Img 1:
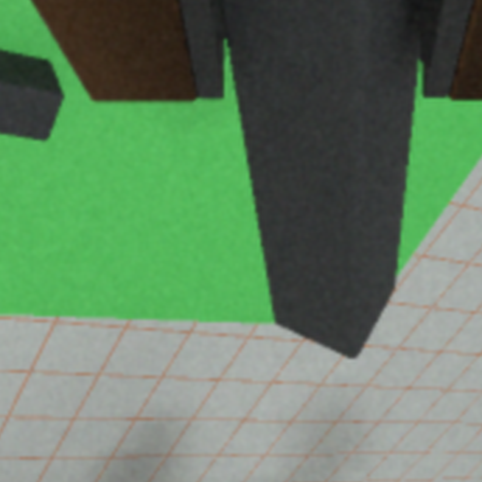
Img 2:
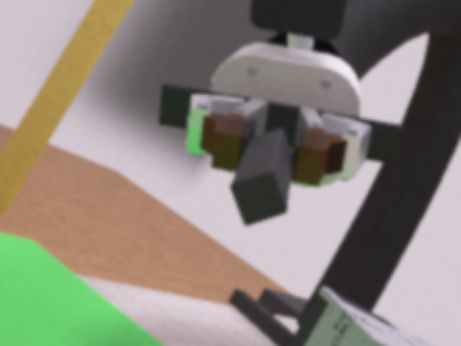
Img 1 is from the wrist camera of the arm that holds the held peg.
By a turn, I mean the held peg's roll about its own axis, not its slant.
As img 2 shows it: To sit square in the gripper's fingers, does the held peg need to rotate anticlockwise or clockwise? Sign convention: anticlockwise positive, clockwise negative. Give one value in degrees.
-28

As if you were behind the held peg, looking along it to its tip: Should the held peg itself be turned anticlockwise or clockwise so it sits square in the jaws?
anticlockwise

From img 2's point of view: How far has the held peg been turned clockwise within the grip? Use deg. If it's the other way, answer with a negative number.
-28
